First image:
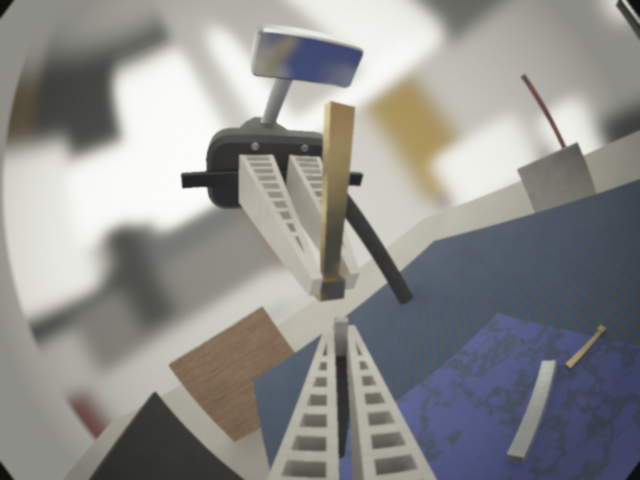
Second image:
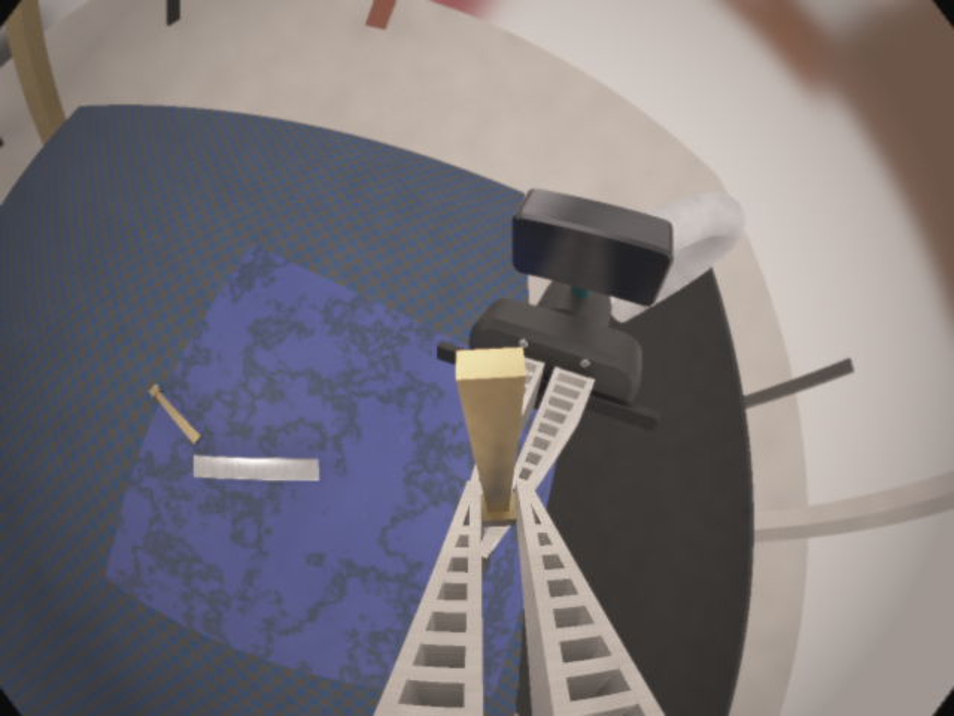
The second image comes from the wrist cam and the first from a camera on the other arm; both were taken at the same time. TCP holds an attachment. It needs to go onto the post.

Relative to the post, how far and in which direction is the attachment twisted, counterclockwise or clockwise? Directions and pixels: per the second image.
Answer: It's twisted 24° counterclockwise.
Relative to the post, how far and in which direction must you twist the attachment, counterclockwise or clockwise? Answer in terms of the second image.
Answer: Twist it 24° clockwise.
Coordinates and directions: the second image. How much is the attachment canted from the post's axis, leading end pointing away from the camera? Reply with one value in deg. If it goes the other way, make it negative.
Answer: -1
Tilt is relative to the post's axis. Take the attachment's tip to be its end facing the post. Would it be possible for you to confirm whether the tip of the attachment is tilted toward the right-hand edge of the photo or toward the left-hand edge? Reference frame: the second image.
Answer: It is tilted toward the right-hand edge.
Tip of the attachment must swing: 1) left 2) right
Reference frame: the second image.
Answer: 1
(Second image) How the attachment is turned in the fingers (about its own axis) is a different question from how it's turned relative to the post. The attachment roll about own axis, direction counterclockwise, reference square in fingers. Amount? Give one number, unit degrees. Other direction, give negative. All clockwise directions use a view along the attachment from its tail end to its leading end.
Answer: 1
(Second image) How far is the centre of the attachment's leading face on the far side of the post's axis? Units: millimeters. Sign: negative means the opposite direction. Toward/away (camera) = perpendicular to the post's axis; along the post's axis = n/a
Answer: -0.6
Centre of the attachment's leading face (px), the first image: (327, 296)
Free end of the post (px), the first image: (341, 317)
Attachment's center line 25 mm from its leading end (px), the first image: (332, 234)
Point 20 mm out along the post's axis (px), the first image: (342, 272)
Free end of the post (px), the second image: (480, 519)
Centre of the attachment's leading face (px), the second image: (498, 514)
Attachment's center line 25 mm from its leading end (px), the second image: (497, 486)
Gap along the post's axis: 10.5 mm
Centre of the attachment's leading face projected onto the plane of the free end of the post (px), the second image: (496, 522)
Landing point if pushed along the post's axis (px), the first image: (327, 319)
